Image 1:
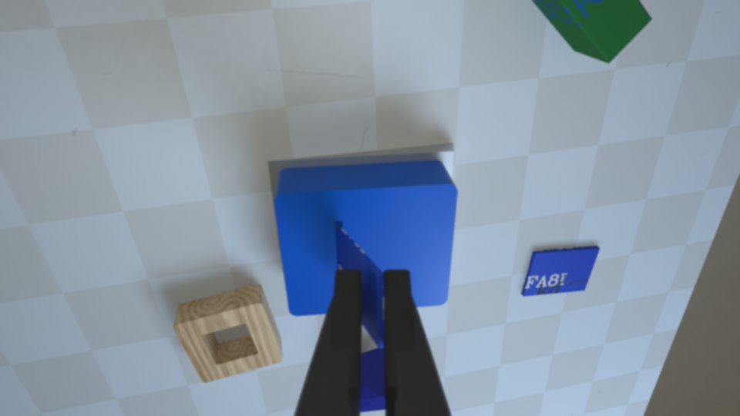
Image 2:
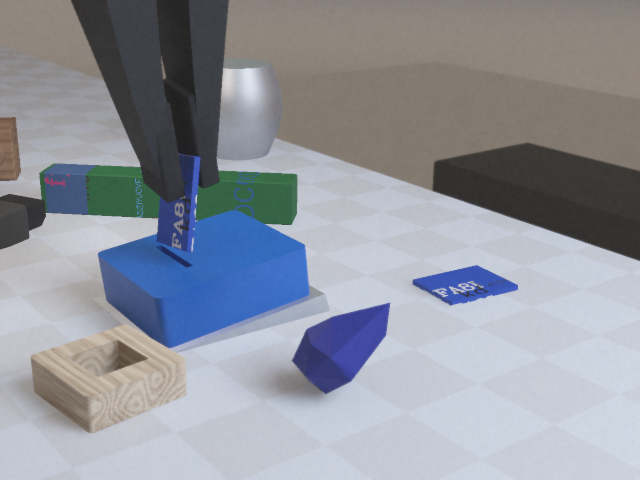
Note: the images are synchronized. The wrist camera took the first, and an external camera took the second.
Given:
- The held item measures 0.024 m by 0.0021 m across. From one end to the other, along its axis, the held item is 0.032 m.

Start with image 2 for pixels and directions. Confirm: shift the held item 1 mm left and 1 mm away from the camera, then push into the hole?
Not yet. Swing the held item's back end 13 degrees left and 15 degrees towards the camera, pivoting on its leading end. Then make that move, and guide it straight in.
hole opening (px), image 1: x=340, y=251
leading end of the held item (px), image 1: x=341, y=261
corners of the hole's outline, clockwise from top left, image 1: x=334, y=221, x=342, y=220, x=345, y=279, x=338, y=280
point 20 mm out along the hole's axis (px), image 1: x=342, y=290
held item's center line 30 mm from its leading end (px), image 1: x=378, y=308
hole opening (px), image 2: x=173, y=256
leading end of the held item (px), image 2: x=174, y=246
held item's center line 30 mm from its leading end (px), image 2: x=180, y=160
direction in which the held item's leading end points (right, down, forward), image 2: [-0.10, 0.99, 0.11]
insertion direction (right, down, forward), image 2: [0.08, 0.92, 0.39]
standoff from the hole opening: 4 mm
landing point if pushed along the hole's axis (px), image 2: x=175, y=257
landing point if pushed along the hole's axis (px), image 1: x=340, y=254

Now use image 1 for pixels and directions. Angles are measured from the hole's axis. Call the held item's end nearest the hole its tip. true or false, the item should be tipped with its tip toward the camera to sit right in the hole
true

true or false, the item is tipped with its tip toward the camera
false
